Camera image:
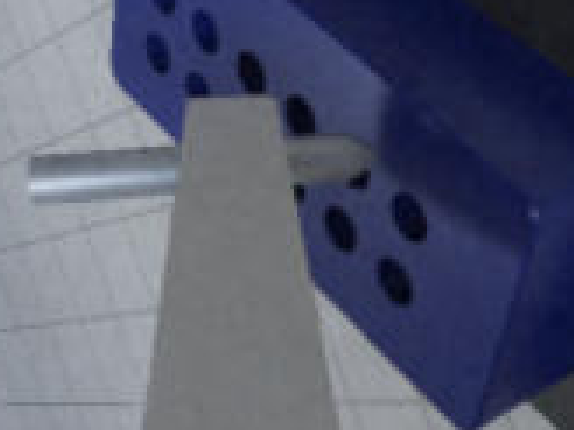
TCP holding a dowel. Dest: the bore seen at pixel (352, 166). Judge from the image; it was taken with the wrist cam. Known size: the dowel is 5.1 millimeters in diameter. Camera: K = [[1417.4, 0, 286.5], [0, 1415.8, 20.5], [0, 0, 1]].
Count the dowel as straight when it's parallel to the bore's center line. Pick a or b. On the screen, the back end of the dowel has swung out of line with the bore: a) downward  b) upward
b
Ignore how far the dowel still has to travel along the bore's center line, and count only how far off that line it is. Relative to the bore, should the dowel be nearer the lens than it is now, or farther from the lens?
Farther
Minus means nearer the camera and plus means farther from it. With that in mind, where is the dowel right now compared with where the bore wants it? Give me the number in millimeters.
-6.9 mm
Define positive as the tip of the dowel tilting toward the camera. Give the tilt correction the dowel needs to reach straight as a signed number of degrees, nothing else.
-27
